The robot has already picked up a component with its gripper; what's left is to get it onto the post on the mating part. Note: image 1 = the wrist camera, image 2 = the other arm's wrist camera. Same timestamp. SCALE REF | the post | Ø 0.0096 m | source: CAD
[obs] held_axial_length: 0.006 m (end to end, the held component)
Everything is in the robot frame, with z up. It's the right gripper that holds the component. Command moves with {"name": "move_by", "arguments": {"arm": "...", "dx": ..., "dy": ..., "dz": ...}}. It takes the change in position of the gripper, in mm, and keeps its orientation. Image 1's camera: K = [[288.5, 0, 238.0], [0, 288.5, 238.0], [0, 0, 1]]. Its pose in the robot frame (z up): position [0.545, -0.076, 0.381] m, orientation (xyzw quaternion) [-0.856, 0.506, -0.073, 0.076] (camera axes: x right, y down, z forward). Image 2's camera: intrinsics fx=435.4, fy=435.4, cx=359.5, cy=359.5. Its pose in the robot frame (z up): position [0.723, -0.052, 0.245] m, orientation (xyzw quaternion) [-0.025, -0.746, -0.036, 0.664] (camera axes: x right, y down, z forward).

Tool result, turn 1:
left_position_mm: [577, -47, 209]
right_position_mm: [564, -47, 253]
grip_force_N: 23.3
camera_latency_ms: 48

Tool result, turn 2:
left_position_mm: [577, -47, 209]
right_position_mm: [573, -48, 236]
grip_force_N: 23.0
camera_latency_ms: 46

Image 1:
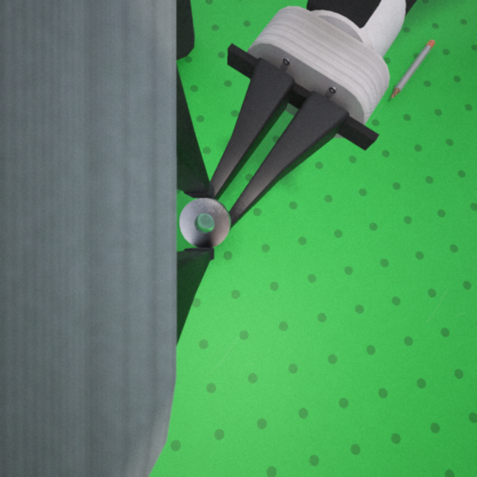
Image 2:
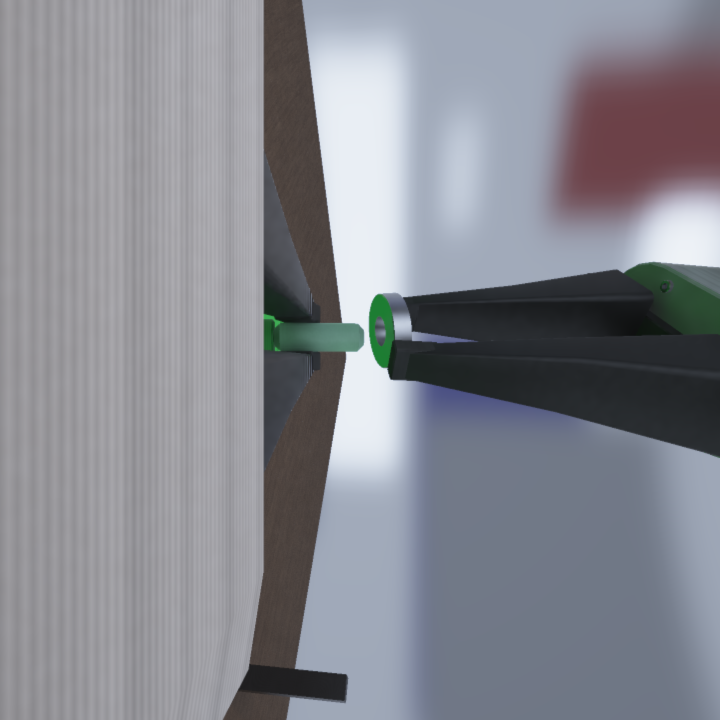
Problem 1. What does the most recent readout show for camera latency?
46 ms
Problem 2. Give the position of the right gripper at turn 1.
[564, -47, 253]
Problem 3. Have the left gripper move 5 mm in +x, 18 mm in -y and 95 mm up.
{"name": "move_by", "arguments": {"arm": "left", "dx": 5, "dy": -18, "dz": 95}}
